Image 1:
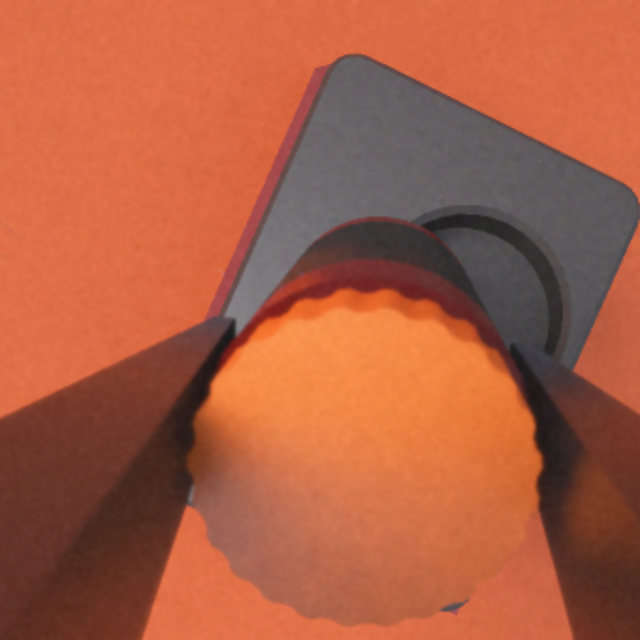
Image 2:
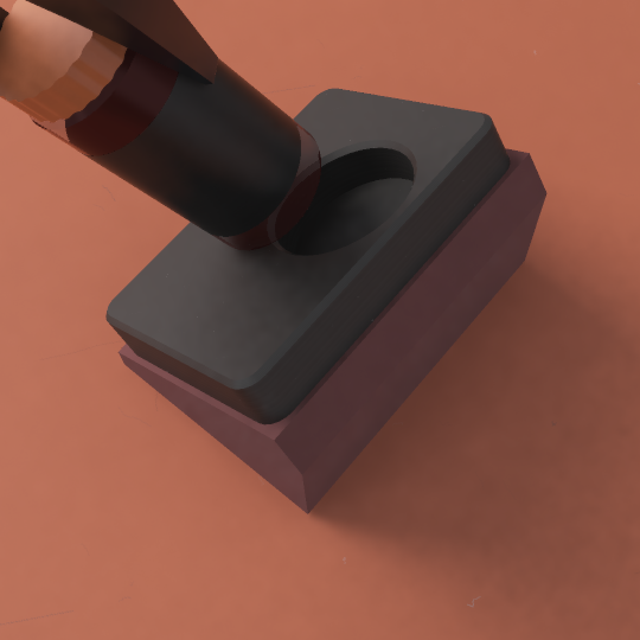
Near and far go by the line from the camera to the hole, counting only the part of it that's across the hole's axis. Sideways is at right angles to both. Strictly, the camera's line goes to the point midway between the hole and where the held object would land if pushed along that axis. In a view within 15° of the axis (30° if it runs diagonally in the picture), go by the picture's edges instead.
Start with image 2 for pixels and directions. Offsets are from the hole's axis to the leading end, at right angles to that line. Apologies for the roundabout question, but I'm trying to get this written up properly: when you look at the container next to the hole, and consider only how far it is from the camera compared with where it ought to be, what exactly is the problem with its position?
It's too far from the camera

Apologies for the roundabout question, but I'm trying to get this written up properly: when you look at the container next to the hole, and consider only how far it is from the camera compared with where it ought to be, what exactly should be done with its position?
Move it closer to the camera

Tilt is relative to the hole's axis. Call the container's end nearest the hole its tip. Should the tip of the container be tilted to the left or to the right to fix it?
The tip should be tilted to the left.

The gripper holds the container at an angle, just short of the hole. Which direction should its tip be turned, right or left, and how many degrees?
Left, 15 degrees

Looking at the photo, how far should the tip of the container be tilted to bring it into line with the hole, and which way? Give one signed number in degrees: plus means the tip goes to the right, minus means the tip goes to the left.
-15°

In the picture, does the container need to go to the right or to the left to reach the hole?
It needs to go to the right.

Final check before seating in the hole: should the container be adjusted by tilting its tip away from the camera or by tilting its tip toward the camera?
It should be adjusted by tilting its tip 14° toward the camera.

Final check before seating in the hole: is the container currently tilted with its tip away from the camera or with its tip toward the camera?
It is tilted with its tip 14° away from the camera.

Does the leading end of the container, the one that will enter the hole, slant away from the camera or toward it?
away
